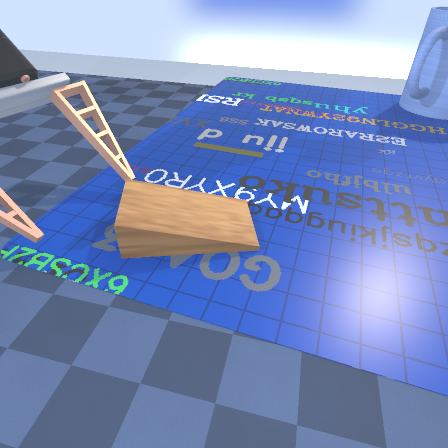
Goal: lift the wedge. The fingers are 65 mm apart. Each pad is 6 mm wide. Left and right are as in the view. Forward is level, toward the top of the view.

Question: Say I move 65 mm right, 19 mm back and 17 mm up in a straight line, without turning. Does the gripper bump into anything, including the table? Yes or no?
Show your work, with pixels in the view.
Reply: Path of the gripper's tip: (91, 206) to (199, 201)
Height above the table: 9 mm to 26 mm
Nothing is in the way.
Answer: No
